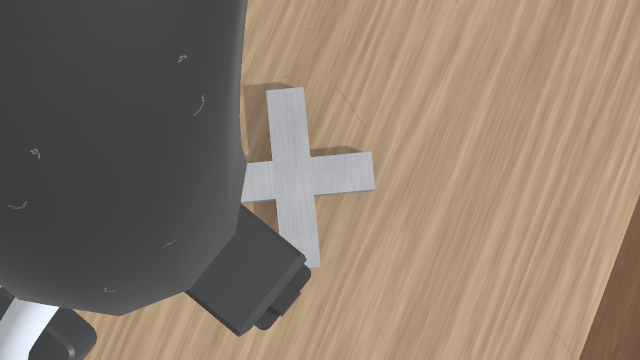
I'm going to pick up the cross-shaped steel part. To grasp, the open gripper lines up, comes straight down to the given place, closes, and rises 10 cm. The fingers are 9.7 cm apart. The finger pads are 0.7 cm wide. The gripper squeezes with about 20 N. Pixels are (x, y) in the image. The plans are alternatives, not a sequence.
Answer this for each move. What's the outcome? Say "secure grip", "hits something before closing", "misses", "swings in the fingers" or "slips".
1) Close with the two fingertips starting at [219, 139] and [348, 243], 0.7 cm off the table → secure grip
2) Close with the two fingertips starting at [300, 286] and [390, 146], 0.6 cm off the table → slips
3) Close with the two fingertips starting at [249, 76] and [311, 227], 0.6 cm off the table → hits something before closing
